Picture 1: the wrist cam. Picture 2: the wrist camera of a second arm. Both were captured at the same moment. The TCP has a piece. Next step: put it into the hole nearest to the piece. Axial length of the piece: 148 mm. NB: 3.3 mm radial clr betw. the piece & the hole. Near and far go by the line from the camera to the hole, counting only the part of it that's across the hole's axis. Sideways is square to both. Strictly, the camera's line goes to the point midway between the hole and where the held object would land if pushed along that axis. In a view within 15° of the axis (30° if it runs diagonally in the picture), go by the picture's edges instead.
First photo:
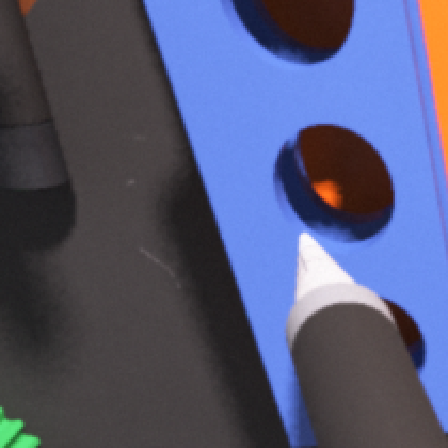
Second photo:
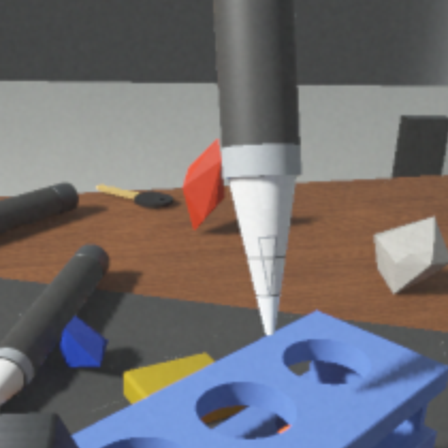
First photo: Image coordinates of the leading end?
[304, 238]
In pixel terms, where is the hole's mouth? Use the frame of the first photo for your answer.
[334, 191]
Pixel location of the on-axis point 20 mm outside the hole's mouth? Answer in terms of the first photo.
[316, 221]
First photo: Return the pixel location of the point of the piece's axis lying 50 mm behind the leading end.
[359, 383]
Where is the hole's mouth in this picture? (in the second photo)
[246, 408]
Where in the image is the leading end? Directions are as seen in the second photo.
[270, 334]
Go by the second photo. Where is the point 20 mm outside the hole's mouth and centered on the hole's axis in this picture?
[252, 334]
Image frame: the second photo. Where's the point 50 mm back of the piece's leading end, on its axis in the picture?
[259, 107]
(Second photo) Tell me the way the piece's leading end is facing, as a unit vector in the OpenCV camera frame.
[0.04, 0.99, 0.12]
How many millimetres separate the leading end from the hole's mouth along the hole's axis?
20.1 mm
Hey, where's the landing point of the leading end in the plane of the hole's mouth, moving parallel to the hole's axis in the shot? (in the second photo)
[263, 409]
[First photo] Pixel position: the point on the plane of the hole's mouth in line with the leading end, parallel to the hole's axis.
[323, 207]
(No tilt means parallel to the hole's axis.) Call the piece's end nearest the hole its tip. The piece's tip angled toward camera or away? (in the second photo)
toward
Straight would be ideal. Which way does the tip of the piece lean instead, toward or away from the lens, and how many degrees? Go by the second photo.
Toward the lens, 18.6°
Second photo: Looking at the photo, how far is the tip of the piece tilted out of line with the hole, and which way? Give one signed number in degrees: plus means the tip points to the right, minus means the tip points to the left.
7.7°
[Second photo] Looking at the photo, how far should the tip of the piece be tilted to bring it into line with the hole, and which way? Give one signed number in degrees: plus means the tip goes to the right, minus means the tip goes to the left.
-7.7°
